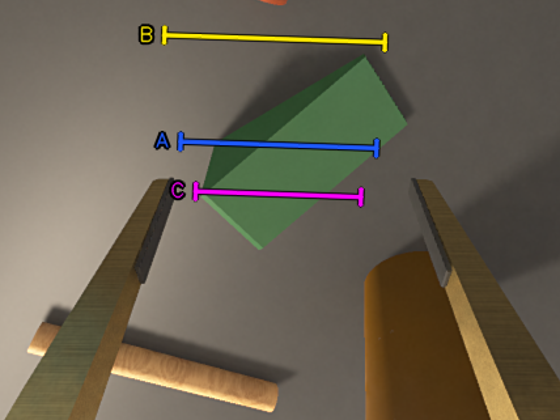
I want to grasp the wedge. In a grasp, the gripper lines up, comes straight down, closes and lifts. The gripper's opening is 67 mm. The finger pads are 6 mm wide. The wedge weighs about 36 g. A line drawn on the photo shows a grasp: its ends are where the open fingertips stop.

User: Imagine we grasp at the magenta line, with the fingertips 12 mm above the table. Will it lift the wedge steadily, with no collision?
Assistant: No.
